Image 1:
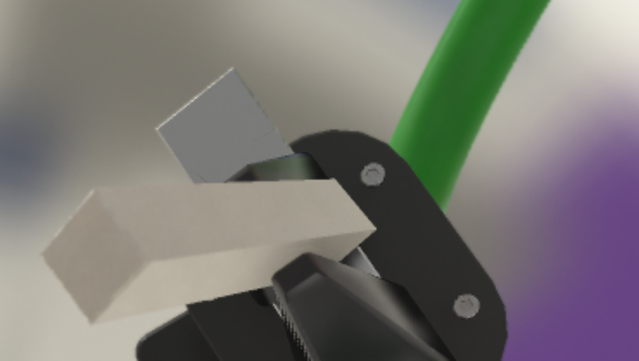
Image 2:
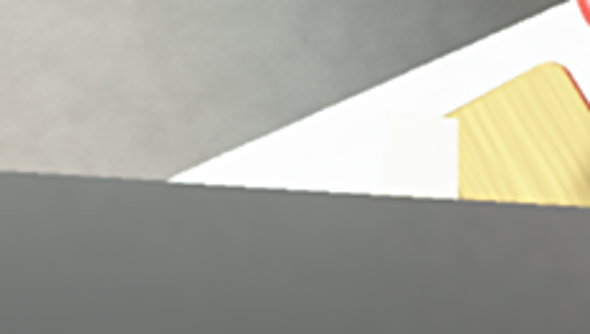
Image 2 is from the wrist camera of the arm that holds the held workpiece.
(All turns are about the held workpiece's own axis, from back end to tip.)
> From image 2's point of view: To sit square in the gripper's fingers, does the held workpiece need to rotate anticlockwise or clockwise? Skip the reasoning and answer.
anticlockwise
